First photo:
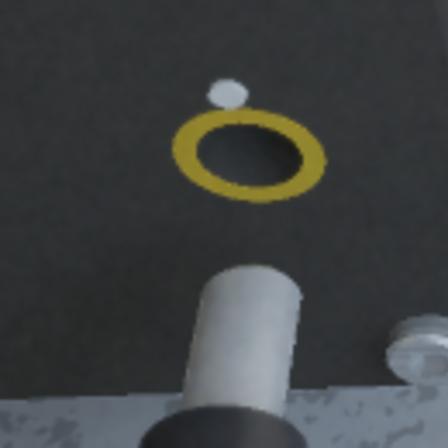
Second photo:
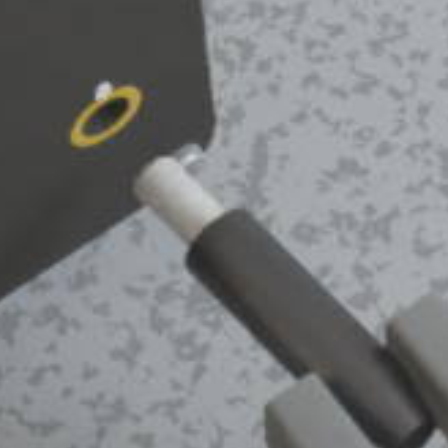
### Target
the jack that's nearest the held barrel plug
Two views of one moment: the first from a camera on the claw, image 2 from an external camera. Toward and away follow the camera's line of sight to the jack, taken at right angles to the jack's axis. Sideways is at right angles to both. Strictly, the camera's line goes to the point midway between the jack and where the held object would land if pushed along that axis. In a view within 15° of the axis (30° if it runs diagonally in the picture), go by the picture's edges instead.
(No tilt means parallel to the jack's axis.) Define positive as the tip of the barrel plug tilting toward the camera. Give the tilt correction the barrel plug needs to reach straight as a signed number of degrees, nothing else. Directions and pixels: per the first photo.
4

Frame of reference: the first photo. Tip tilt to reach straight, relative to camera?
4° toward the camera.

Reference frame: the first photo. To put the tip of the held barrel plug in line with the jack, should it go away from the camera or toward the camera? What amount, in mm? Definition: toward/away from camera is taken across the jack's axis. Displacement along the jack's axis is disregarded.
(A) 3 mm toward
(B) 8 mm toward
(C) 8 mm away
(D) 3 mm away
A

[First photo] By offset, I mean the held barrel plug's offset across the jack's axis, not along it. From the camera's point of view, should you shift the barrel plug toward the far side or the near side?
The near side

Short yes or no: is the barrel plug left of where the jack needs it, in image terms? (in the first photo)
No

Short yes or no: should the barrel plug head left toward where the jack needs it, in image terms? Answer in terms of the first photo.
Yes

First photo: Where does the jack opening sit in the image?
[249, 155]

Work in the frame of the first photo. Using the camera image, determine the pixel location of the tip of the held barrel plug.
[253, 285]

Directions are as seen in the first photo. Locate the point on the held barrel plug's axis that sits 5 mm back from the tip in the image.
[240, 358]

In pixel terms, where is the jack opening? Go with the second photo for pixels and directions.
[105, 116]

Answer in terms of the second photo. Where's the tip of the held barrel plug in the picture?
[149, 171]

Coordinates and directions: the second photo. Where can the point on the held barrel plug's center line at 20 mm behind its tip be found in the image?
[273, 296]

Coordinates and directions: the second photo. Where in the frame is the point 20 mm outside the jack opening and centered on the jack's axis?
[216, 253]

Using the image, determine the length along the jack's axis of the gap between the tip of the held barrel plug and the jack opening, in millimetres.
6

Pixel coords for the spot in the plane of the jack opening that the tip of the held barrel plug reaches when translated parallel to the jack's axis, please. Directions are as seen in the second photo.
[115, 129]

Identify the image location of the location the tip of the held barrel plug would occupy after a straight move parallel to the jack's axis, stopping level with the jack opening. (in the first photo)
[276, 194]
